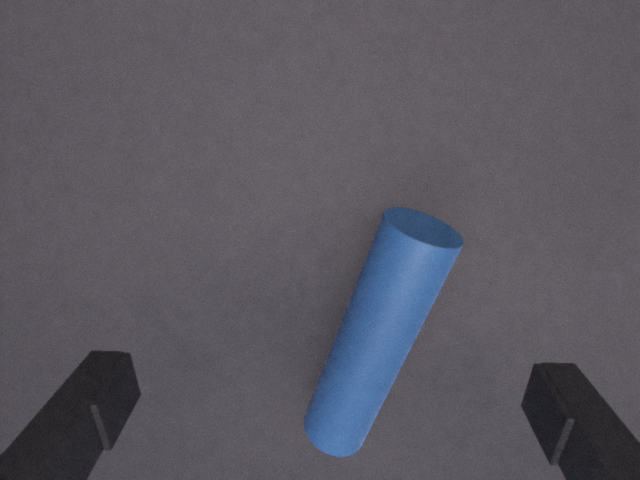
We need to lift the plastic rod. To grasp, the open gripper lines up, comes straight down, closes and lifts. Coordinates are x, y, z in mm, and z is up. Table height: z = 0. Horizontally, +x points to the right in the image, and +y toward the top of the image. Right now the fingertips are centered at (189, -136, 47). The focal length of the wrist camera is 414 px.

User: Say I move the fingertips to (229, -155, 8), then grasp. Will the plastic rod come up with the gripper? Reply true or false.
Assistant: true

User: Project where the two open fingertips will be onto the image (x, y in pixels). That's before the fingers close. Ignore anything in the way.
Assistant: (301, 334) and (582, 341)

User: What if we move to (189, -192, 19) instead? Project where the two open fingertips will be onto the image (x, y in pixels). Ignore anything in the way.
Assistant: (197, 429) and (461, 437)

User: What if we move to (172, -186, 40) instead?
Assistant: (124, 467) and (427, 477)
